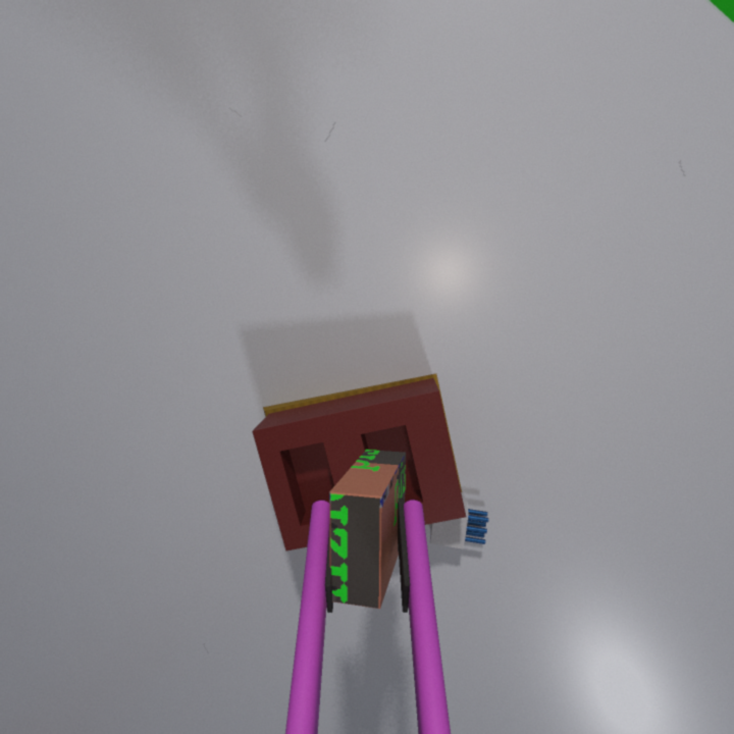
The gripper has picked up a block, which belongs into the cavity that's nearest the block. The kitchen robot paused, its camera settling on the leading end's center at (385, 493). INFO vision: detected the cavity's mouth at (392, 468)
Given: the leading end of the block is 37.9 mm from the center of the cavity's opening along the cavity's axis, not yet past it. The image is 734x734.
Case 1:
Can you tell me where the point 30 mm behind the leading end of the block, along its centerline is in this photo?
(361, 537)
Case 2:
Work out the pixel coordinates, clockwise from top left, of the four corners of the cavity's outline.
(360, 434), (405, 424), (423, 502), (379, 510)
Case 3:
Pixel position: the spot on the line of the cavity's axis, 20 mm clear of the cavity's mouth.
(392, 491)
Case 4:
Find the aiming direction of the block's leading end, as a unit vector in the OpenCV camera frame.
[0.22, -0.09, 0.97]
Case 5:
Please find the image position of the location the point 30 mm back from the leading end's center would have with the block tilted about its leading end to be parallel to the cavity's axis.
(383, 548)
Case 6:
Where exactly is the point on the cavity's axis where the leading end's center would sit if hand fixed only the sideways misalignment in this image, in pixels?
(392, 517)
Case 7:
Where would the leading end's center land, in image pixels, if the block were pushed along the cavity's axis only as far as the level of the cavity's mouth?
(387, 449)
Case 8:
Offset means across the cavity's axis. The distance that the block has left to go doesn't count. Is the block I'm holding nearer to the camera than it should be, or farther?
It's nearer than it should be.
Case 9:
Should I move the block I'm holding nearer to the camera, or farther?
I should move it farther.
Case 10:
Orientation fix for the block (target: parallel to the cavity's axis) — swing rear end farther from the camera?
yes
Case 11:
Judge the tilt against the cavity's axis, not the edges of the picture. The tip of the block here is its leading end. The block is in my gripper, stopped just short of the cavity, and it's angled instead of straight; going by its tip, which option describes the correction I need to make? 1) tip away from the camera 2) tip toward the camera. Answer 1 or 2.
2
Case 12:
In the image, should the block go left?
No
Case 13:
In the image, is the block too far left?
Yes
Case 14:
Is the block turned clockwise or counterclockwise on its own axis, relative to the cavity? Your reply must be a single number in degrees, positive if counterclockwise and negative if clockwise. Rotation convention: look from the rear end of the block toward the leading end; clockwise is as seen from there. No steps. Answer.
-13
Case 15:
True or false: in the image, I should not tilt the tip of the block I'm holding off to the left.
False
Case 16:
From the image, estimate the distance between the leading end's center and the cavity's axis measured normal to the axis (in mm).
7.8 mm
